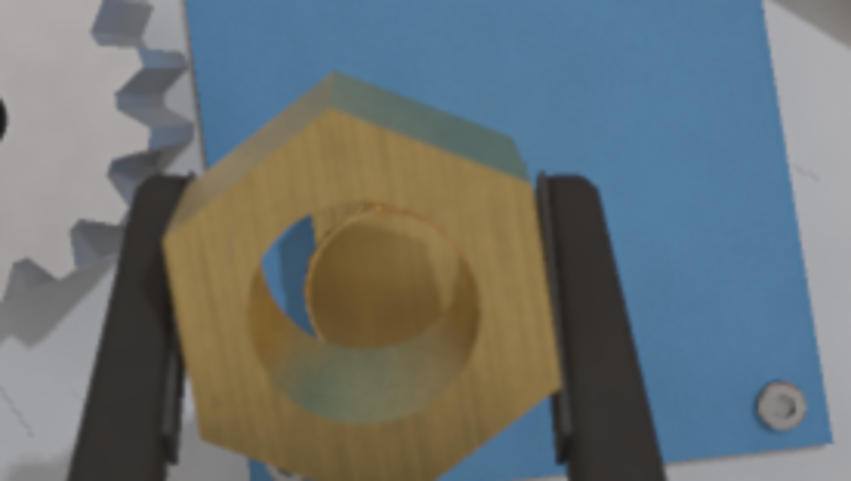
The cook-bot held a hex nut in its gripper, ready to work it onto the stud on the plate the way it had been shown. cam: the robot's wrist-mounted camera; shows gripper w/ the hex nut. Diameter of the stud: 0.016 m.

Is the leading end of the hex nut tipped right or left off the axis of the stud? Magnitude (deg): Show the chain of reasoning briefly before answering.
Leading end at [364, 251]
10 mm back along its center line: [363, 295]
If it were straight, that would be at [347, 267]
The difference has a component of 16.1 px right
At about 13.82 px/mm, that's 16.1 / 13.82 = 1.2 mm
Its tail end leans asin(1.2 / 10) = 7° that way, so its leading end points left
Final answer: 7 degrees left
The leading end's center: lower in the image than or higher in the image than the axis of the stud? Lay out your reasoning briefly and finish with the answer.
Leading end at [364, 251], stud at [389, 294]
Gap along the axis ≈ 16.7 mm
Pushed straight on, it lands at [386, 230]
Its miss has a component of 64.3 px toward the top of the picture
Scale that way ≈ 11.21 px/mm
Offset = 64.3 / 11.21 = 5.7 mm
Final answer: higher
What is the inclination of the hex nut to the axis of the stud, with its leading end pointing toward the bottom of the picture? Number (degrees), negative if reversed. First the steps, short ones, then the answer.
Leading end at [364, 251]
10 mm back along its center line: [363, 295]
If it were straight, that would be at [347, 267]
The difference has a component of 28.8 px toward the bottom of the picture
At about 14.03 px/mm, that's 28.8 / 14.03 = 2.1 mm
Its tail end leans asin(2.1 / 10) = 12° that way, so its leading end points toward the top of the picture
Final answer: -12
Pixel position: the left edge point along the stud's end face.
[309, 293]
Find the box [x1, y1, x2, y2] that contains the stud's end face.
[309, 213, 470, 376]
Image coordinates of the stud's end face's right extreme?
[470, 296]
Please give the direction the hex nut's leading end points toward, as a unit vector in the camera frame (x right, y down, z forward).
[0.00, -0.16, 0.99]
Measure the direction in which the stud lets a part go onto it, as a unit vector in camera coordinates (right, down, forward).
[0.12, 0.05, 0.99]
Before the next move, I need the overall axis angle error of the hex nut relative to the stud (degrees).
14
